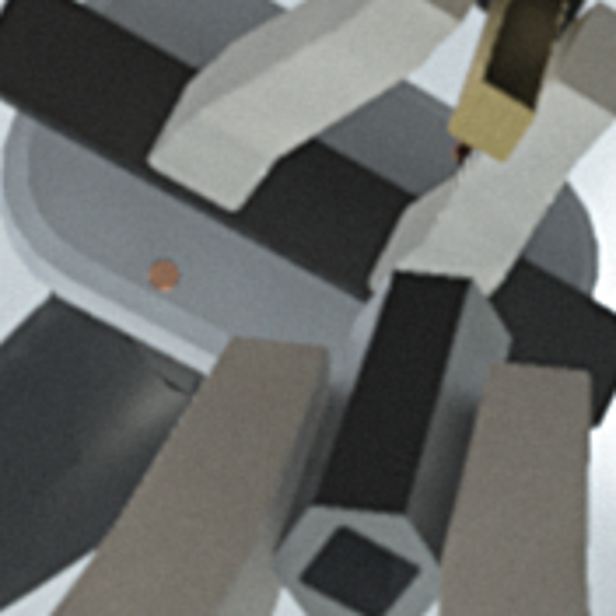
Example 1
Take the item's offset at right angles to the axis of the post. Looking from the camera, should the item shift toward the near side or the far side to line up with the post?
Near side
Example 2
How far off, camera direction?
2.9 mm too far from the camera.
